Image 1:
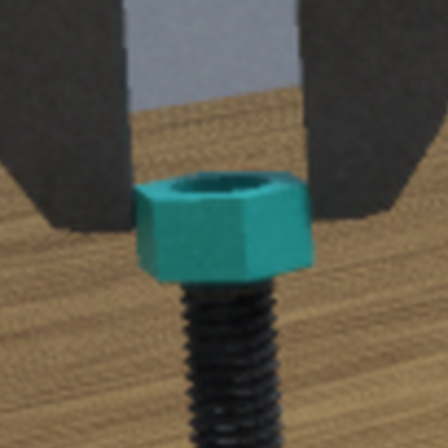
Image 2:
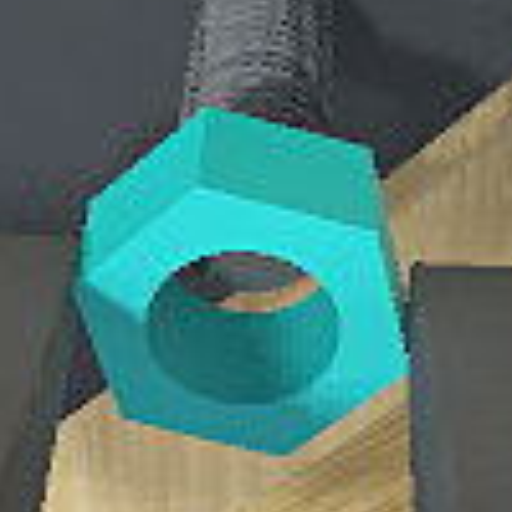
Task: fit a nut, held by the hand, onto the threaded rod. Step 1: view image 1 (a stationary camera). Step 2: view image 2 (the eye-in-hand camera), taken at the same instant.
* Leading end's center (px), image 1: (225, 268)
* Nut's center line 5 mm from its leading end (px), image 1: (222, 219)
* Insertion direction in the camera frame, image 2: [0.05, -0.40, 0.92]
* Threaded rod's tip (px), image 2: (249, 228)
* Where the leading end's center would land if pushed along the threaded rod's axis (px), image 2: (249, 229)
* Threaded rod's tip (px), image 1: (226, 279)
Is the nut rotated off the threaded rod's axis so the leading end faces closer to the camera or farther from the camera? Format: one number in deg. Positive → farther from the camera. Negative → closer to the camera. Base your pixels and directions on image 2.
0.0
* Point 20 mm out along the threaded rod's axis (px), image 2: (232, 461)
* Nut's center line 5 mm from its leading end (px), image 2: (245, 292)
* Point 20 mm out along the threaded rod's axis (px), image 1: (214, 81)
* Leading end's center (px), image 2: (248, 240)
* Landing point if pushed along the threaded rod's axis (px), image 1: (226, 279)
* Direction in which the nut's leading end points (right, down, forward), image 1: [0.06, 0.97, 0.23]
